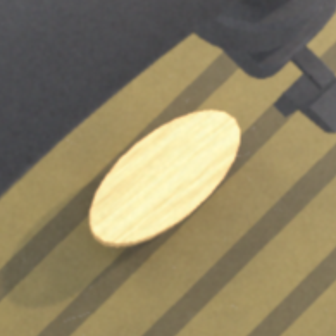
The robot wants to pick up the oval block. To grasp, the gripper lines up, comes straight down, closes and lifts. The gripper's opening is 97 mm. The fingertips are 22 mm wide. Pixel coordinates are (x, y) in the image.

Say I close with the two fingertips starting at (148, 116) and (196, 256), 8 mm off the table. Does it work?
Yes.
